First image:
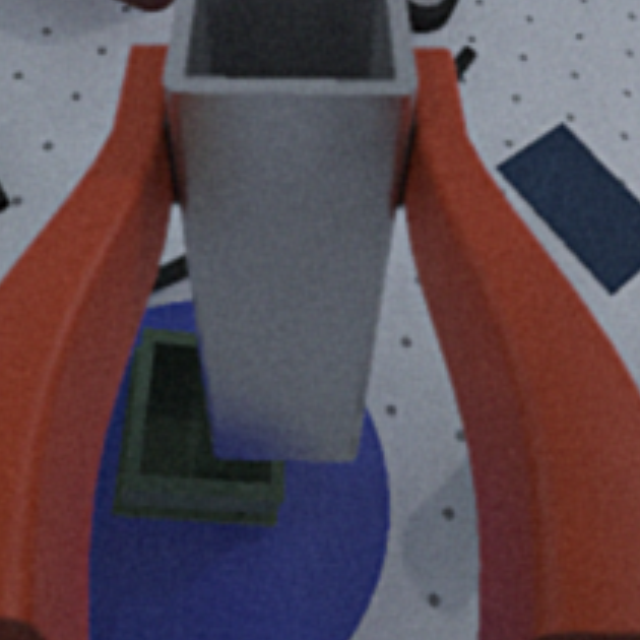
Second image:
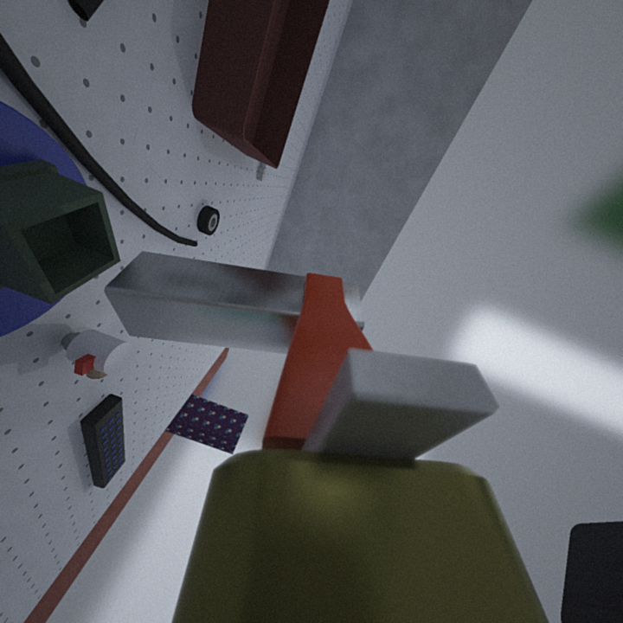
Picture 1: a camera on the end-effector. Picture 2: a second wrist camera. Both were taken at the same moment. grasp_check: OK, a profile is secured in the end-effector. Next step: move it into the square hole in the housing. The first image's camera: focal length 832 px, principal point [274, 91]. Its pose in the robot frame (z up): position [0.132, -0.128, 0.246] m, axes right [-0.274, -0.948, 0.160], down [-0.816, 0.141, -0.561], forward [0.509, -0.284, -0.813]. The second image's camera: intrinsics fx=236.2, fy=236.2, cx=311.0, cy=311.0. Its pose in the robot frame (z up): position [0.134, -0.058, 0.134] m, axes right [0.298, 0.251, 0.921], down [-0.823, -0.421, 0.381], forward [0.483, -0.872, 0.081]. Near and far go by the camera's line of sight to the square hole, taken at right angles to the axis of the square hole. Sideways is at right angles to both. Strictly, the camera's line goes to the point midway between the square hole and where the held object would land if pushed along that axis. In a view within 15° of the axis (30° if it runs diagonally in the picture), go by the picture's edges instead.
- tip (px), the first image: [285, 390]
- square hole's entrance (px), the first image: [210, 410]
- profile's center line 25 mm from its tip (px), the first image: [286, 330]
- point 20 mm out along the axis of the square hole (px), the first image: [219, 387]
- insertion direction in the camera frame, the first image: [-0.16, 0.56, 0.81]
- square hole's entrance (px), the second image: [77, 247]
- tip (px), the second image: [137, 293]
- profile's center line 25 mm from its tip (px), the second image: [192, 301]
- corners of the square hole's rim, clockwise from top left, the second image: [19, 230], [98, 202], [114, 259], [55, 294]
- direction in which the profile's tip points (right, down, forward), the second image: [-0.99, -0.14, -0.10]
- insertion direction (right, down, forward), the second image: [-0.92, -0.38, -0.08]
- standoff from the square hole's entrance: 24.0 mm
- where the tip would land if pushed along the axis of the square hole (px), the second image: [86, 273]
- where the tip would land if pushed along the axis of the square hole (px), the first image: [268, 417]
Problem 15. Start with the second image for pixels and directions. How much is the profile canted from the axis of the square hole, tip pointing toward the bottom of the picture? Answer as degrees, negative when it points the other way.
14.5
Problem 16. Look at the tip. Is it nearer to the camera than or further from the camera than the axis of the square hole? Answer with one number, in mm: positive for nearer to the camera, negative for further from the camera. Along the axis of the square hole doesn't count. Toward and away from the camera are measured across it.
-10.7
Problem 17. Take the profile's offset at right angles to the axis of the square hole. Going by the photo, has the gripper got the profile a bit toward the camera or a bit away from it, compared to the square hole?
A bit away from the camera, 10.7 mm.
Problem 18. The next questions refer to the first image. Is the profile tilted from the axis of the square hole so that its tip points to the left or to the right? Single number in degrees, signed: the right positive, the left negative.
13.3
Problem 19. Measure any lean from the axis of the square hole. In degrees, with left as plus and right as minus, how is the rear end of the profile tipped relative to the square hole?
+13.3°
